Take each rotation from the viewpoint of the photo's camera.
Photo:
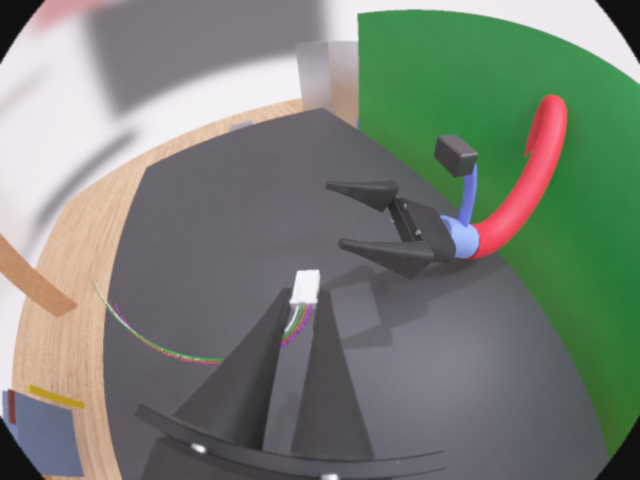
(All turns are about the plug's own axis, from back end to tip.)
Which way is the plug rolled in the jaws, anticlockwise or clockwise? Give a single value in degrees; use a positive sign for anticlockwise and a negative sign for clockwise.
5
